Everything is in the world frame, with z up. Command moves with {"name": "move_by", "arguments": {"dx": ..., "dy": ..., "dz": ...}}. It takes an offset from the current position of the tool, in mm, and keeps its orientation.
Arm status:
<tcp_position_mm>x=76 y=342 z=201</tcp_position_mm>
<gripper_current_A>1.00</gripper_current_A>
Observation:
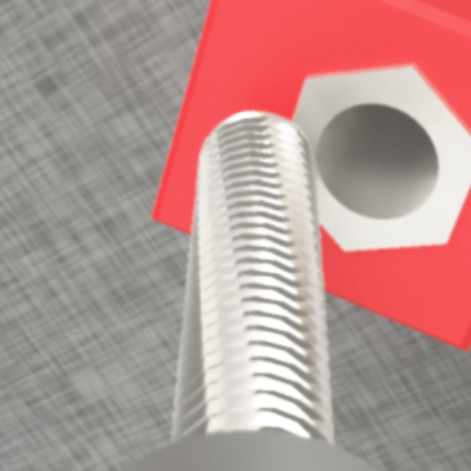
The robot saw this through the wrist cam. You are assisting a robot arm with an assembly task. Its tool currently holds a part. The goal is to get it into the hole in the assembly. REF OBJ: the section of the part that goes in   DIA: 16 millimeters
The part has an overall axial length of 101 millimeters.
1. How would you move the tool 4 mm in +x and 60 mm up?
{"name": "move_by", "arguments": {"dx": 4, "dy": 0, "dz": 60}}

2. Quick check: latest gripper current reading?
1.00 A
